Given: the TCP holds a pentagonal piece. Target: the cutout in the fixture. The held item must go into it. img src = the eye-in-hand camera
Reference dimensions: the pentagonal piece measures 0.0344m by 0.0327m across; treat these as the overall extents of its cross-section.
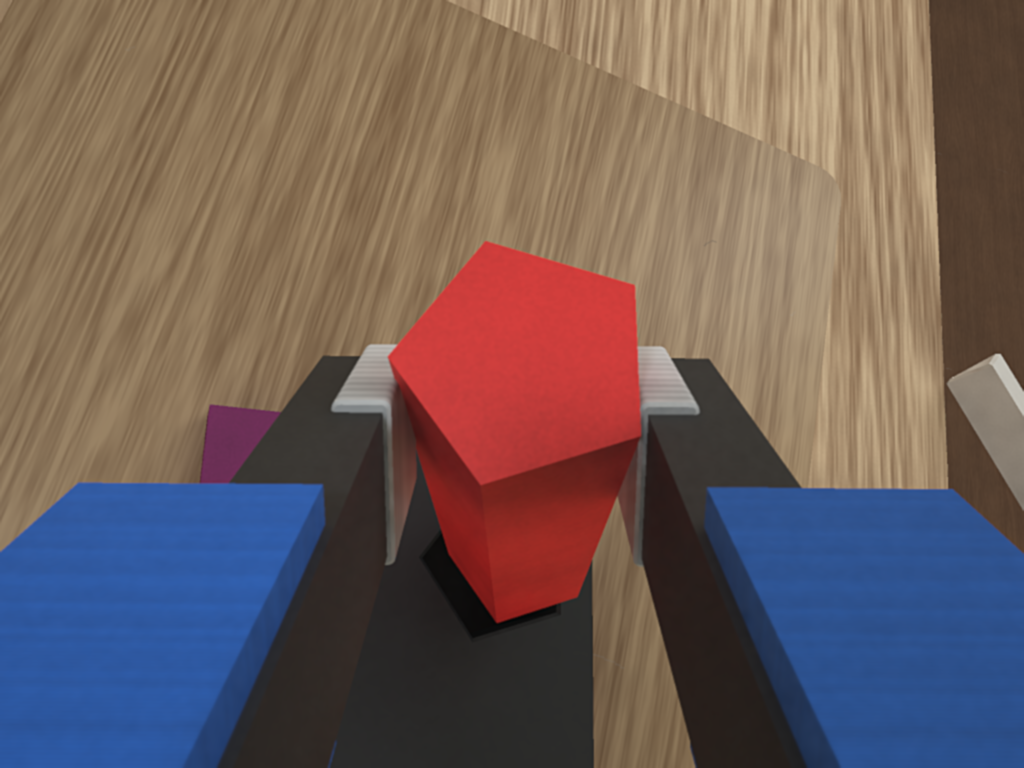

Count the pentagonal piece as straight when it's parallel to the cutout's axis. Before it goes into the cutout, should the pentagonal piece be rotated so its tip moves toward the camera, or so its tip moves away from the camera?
It should be rotated so its tip moves toward the camera.
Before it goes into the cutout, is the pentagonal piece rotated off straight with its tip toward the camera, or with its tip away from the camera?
It's rotated with its tip away from the camera.
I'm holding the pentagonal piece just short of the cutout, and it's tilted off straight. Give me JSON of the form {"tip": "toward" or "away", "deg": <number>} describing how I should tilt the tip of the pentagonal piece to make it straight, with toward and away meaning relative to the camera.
{"tip": "toward", "deg": 17}
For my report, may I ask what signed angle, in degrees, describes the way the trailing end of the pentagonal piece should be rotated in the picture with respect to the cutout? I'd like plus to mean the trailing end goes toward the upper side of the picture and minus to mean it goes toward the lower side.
-10°
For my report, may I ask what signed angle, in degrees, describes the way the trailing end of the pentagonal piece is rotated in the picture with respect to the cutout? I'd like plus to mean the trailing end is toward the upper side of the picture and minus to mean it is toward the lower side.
+10°
